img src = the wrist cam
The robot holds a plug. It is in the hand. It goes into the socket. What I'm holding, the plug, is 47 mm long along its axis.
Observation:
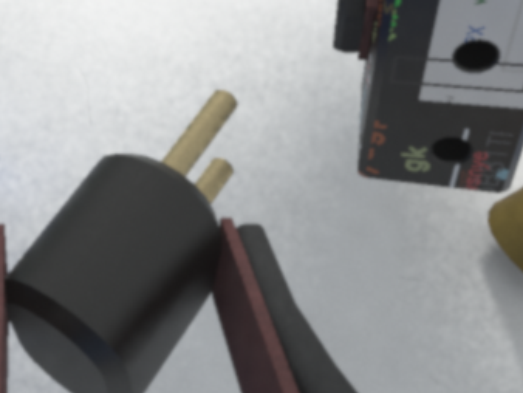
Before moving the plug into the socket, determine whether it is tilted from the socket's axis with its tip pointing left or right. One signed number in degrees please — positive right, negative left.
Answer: 22

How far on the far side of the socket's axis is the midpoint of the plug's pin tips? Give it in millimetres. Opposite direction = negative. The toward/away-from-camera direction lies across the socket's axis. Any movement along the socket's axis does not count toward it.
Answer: 2.3

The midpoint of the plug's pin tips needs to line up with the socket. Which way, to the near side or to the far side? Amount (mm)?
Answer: 2.3 mm to the near side

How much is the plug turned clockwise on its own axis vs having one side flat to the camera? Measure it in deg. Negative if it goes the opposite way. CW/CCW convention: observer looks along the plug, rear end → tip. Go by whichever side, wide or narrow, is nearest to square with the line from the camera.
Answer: -19

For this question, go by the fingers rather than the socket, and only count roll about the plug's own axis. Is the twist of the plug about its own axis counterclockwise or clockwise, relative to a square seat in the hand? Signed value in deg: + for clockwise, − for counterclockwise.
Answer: -10

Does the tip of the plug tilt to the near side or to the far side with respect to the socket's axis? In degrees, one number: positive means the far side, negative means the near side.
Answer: -11

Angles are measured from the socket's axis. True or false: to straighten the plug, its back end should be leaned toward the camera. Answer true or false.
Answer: true

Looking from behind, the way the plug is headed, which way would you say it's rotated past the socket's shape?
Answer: Clockwise.

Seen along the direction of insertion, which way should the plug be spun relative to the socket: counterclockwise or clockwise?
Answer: It should be spun counterclockwise.

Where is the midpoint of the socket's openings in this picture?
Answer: (462, 106)

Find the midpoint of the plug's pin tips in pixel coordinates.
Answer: (225, 132)

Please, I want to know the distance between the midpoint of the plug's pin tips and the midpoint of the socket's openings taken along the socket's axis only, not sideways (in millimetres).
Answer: 7.5

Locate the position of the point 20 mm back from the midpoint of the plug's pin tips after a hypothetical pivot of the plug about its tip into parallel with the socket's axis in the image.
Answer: (206, 219)

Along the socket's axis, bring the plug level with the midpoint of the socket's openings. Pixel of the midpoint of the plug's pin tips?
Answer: (231, 104)
